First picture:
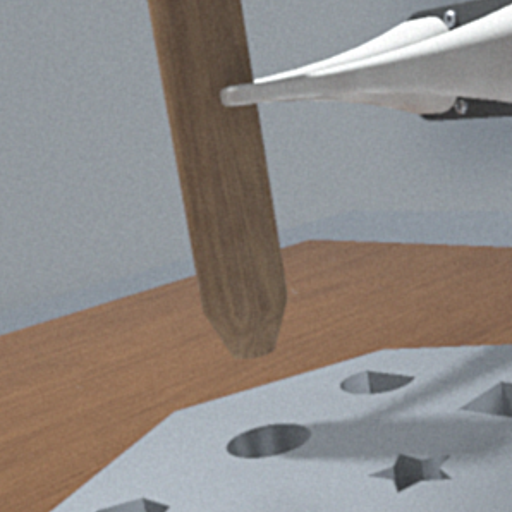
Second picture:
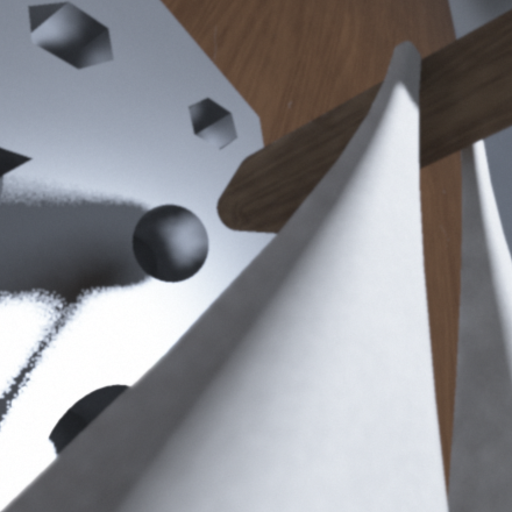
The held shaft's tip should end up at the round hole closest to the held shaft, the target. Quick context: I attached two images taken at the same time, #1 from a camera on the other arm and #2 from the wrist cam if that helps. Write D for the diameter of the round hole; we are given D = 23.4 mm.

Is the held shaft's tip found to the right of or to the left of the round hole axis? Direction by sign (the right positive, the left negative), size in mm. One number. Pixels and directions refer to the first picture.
-0.1
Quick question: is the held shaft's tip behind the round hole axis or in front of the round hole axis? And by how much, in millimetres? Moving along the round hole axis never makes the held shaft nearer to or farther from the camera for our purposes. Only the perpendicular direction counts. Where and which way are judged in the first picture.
0.0 mm
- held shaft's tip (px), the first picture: [253, 352]
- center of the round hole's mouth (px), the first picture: [268, 440]
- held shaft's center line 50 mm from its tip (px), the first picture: [222, 167]
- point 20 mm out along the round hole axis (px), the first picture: [257, 371]
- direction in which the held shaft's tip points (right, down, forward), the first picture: [0.14, 0.97, 0.19]
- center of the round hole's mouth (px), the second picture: [173, 242]
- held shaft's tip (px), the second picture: [235, 210]
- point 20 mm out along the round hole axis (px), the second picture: [221, 217]
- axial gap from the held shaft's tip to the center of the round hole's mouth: 25.4 mm
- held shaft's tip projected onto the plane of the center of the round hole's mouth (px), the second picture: [173, 242]
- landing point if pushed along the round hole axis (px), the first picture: [268, 440]
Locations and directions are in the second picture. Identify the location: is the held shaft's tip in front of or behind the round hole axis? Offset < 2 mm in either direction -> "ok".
ok
